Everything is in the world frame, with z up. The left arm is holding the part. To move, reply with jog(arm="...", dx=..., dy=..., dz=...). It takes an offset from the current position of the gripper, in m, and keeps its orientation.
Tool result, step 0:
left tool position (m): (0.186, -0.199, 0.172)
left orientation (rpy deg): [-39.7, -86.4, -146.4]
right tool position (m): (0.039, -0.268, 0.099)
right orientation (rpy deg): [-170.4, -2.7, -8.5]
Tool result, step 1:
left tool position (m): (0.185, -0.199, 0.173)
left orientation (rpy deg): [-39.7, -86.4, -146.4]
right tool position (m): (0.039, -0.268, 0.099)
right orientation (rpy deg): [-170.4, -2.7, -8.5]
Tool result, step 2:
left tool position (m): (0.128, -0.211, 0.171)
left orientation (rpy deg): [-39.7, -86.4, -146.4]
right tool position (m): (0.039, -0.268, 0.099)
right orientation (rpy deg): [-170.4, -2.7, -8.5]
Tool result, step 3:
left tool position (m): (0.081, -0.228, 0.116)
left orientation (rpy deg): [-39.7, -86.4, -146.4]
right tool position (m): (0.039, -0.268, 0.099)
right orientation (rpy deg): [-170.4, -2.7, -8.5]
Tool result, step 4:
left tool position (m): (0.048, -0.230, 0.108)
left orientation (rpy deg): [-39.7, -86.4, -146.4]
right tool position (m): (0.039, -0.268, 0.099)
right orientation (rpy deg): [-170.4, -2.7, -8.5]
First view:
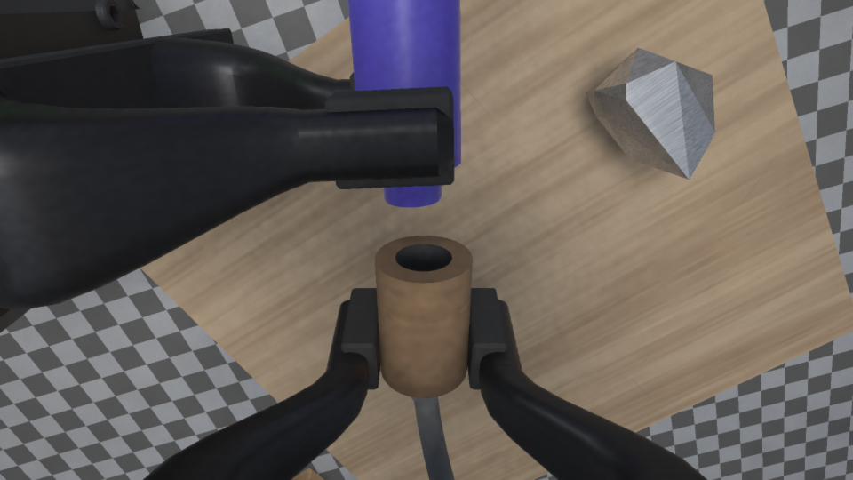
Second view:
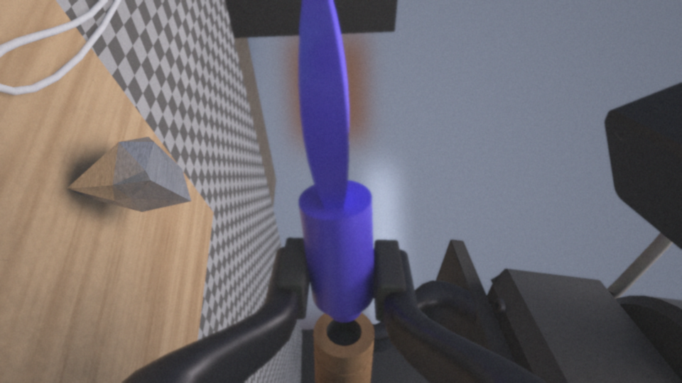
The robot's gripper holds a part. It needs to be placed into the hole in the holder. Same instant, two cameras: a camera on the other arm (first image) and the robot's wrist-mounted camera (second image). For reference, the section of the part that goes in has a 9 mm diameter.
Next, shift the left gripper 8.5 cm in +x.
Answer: jog(arm="left", dx=0.085, dy=0.000, dz=0.000)
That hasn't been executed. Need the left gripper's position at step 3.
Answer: (0.081, -0.228, 0.116)
